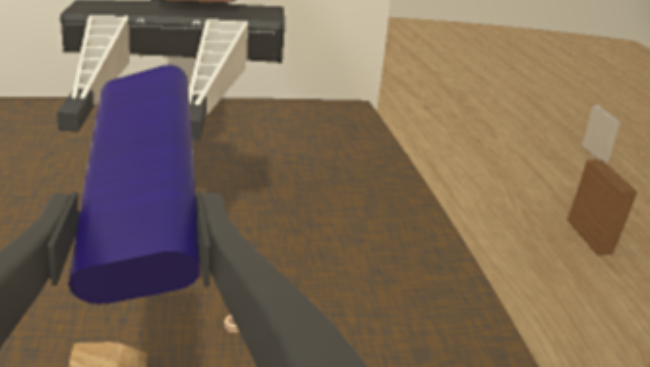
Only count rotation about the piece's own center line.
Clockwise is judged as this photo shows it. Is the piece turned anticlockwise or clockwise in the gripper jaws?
Anticlockwise

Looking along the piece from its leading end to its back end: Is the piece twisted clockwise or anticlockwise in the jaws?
Clockwise

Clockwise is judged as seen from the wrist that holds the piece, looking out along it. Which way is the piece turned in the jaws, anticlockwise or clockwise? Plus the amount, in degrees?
17° anticlockwise

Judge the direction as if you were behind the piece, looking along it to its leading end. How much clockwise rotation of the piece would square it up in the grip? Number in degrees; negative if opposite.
17
